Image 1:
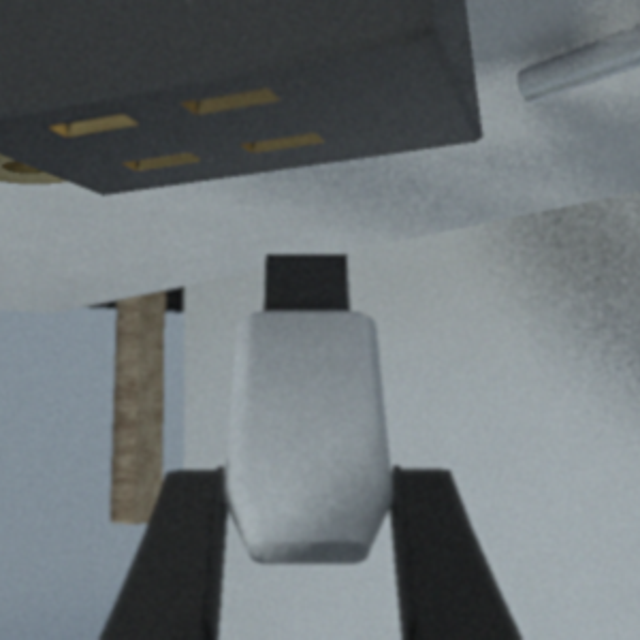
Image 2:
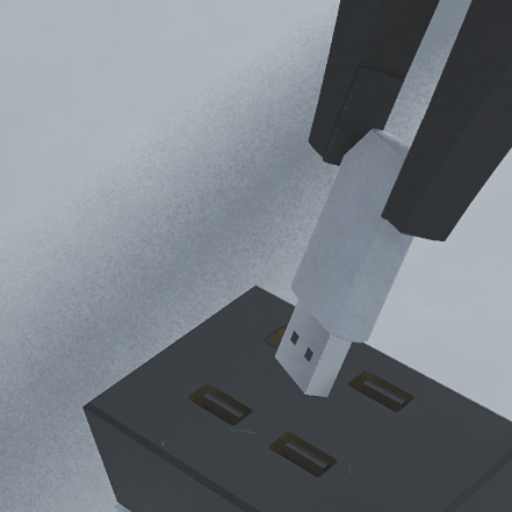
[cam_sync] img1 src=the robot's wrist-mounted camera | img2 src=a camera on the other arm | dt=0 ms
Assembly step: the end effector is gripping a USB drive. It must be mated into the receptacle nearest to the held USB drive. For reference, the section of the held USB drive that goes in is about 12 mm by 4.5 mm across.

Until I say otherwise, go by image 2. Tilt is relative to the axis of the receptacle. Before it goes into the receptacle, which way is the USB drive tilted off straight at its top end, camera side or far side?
Far side
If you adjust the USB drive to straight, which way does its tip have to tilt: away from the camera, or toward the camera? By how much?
Away from the camera, 13.7 degrees
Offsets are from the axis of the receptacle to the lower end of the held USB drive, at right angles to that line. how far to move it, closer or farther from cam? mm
farther, 2.3 mm
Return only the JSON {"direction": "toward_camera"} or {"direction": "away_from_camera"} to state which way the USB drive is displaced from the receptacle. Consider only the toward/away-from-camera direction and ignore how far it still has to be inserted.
{"direction": "toward_camera"}
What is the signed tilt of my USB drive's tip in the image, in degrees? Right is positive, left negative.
-31.8°
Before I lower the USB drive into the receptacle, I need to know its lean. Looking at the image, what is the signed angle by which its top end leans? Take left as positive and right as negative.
-31.8°
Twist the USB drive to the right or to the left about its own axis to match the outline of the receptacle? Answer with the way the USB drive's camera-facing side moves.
Right
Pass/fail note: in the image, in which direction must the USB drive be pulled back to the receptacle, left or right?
Left
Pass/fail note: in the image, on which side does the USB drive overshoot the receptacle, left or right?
Right
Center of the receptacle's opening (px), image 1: (282, 143)
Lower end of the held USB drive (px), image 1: (306, 263)
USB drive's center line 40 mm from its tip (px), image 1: (309, 537)
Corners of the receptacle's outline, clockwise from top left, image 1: (239, 144), (315, 132), (325, 142), (251, 153)
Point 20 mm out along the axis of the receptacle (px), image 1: (287, 270)
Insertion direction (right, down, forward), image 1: [-0.04, -0.94, 0.33]
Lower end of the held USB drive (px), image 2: (300, 377)
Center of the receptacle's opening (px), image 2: (302, 454)
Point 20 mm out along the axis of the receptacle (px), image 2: (283, 368)
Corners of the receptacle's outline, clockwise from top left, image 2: (267, 447), (287, 430), (338, 460), (318, 478)
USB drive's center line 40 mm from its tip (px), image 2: (395, 156)
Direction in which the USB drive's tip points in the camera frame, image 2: [-0.42, 0.83, 0.37]
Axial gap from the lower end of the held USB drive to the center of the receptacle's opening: 19.3 mm
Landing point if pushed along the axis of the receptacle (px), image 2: (317, 460)
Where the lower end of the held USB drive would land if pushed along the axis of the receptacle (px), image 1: (300, 139)
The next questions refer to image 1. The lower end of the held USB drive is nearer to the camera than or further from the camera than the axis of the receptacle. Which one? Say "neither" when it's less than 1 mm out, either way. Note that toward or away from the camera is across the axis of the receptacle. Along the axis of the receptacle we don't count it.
Nearer
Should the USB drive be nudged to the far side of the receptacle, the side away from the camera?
Yes
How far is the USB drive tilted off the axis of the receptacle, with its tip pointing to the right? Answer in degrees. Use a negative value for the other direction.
2.0
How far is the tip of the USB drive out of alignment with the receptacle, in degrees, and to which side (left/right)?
2.0 degrees, right
